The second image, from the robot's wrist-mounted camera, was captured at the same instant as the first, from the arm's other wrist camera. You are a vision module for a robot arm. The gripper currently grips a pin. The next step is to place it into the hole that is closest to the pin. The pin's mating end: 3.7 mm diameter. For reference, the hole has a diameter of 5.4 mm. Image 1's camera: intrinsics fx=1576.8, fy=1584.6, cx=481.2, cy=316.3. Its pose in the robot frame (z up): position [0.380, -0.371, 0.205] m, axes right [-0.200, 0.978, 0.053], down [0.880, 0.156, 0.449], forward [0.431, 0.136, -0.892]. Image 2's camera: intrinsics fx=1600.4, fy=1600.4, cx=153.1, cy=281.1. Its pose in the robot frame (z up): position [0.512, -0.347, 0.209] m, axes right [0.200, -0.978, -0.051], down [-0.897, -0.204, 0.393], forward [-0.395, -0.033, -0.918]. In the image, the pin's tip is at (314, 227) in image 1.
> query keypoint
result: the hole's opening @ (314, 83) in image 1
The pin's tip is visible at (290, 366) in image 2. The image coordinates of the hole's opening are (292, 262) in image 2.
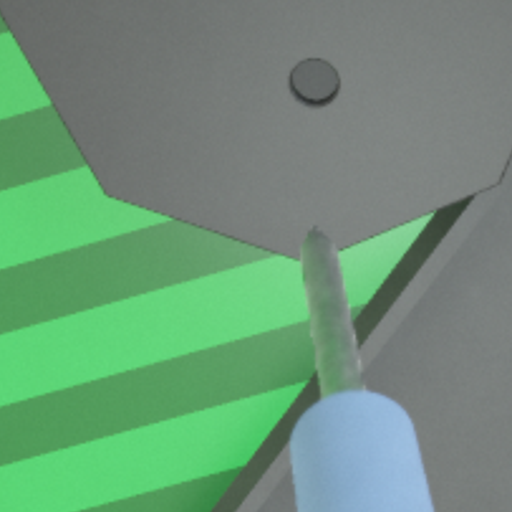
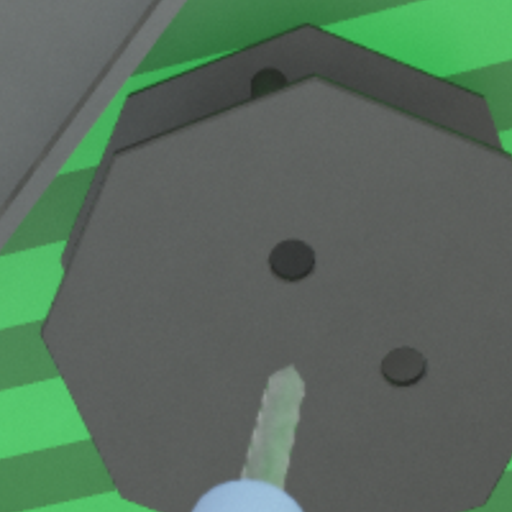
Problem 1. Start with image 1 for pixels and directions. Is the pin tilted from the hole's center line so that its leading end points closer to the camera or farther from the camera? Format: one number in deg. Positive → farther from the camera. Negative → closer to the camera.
-3
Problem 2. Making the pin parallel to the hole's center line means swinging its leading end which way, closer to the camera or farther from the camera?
Farther
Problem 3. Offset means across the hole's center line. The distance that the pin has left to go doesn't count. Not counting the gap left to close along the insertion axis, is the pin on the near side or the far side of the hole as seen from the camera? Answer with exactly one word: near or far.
far
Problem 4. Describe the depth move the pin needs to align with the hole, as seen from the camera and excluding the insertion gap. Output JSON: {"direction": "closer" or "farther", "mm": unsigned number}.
{"direction": "closer", "mm": 2.8}
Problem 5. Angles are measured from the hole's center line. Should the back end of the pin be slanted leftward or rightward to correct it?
It should be slanted leftward.
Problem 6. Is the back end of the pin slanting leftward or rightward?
It slants rightward.
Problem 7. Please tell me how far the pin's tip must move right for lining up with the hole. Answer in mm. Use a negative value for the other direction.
-1.7
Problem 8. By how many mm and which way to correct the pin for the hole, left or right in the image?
1.7 mm left
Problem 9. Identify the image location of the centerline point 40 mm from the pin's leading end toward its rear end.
(357, 468)
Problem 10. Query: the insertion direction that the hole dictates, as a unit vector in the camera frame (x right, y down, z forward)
[-0.05, -0.45, 0.89]
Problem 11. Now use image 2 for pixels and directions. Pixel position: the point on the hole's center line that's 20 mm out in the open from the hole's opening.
(297, 330)
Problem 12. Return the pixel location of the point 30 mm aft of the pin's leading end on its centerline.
(258, 498)
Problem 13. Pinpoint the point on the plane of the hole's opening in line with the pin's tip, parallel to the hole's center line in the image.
(282, 238)
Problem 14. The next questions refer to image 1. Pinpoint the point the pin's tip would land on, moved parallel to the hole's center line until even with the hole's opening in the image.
(326, 107)
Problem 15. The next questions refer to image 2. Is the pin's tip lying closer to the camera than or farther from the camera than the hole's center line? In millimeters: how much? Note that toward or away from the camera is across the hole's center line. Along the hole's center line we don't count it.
Closer, 3.1 mm
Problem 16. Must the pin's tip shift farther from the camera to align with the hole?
Yes
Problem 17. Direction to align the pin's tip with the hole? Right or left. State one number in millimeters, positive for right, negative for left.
1.0
